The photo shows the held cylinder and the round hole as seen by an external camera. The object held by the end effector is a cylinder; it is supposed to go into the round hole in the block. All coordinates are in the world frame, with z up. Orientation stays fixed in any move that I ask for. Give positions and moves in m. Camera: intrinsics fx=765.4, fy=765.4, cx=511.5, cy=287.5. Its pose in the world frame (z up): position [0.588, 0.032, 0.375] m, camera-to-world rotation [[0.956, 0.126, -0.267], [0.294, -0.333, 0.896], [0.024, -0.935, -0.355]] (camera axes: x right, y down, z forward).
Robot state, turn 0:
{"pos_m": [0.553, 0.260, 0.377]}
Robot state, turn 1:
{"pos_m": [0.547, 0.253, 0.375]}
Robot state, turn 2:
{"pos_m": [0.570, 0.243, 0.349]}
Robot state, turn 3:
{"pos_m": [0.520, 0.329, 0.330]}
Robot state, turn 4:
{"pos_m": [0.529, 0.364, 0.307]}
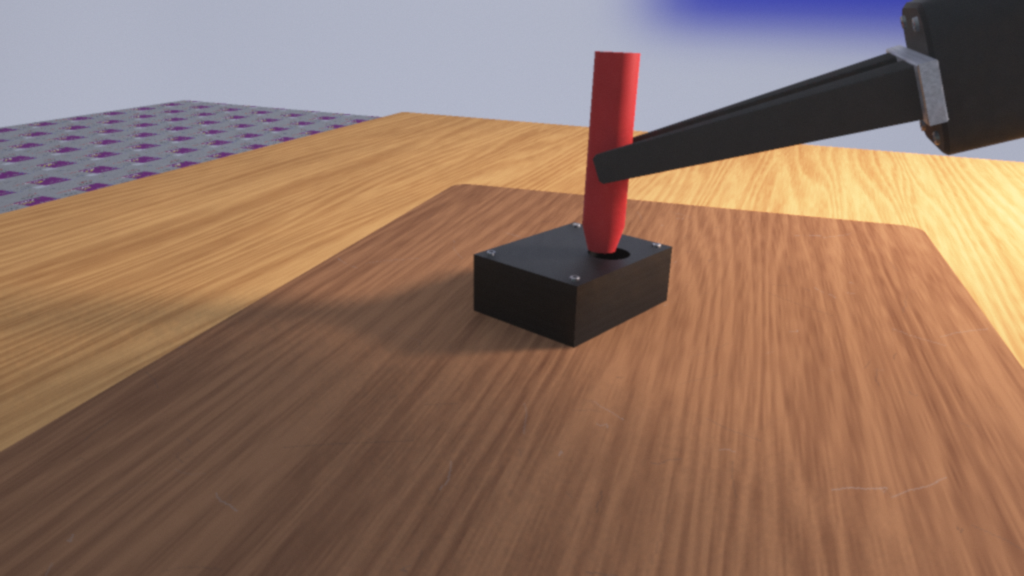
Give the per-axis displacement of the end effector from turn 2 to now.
[-0.041, 0.121, -0.042]
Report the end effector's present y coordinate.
0.364
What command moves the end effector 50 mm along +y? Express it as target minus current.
[0.000, 0.050, 0.000]
